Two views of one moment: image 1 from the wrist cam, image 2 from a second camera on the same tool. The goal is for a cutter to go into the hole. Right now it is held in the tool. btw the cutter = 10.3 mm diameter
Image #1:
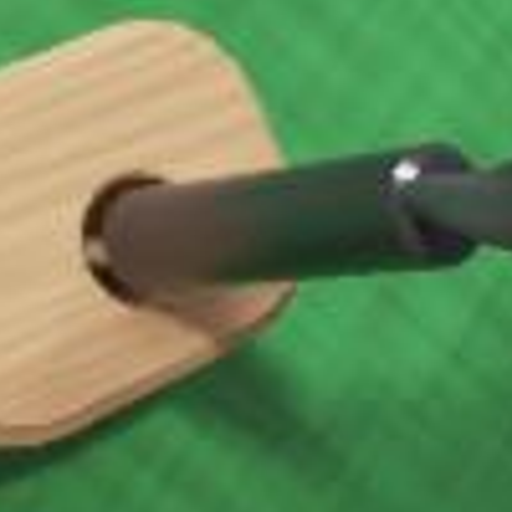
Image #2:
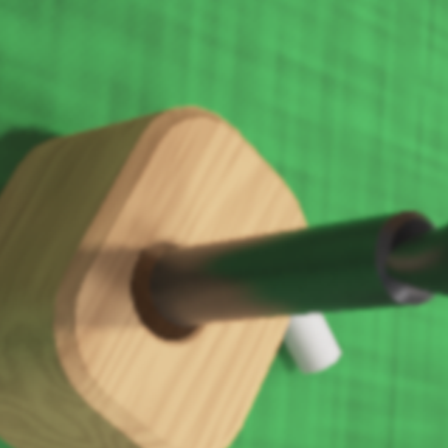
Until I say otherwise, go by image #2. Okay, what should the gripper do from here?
Swing the cutter's rear end 9.1 degrees away from the camera, pivoting on its leading end. Then guide it straight in.
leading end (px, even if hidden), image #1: (142, 241)
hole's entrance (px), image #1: (146, 241)
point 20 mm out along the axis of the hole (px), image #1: (234, 213)
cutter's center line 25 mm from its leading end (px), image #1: (293, 223)
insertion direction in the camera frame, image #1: [-0.53, 0.07, 0.84]
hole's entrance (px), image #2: (172, 291)
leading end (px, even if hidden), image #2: (179, 286)
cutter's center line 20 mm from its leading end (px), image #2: (271, 275)
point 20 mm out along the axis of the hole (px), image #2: (283, 276)
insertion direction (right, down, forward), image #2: [-0.76, 0.05, 0.65]
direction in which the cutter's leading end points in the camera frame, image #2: [-0.65, 0.02, 0.76]
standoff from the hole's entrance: 0.8 mm
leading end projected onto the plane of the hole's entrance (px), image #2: (175, 287)
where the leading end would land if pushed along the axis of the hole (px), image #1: (139, 242)
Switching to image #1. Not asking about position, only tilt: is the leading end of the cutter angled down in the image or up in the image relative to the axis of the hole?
up
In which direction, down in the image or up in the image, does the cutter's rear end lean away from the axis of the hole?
down
